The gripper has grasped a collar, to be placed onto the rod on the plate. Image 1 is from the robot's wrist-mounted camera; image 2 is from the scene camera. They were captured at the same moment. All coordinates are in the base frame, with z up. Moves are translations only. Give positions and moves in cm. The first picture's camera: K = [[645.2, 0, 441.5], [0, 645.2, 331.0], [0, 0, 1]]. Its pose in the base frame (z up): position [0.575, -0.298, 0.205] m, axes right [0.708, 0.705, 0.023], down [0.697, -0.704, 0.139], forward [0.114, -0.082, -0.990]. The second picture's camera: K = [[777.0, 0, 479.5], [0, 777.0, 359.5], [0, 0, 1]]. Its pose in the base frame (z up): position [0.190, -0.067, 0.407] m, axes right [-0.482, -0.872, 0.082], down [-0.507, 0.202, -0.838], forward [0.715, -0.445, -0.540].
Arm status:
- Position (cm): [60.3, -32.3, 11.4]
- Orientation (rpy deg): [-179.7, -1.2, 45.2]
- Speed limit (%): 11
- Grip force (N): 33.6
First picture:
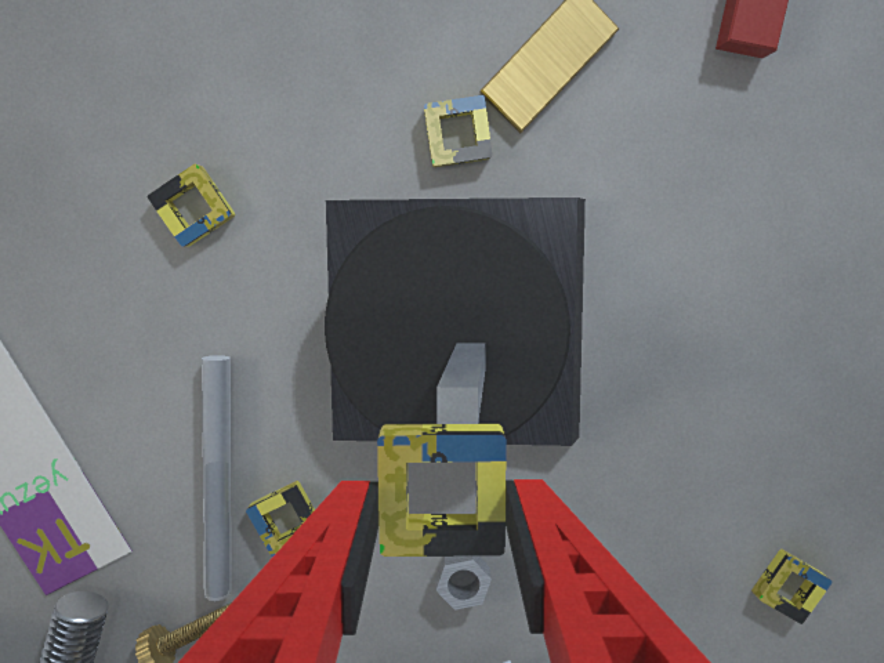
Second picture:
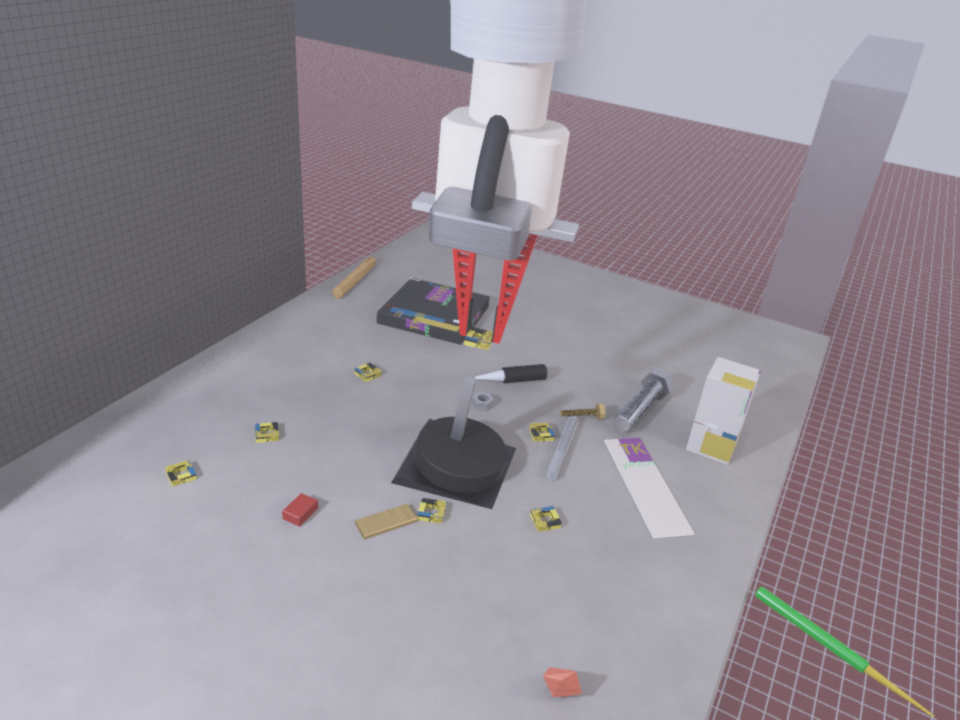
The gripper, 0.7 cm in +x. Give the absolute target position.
[61.0, -32.3, 11.4]
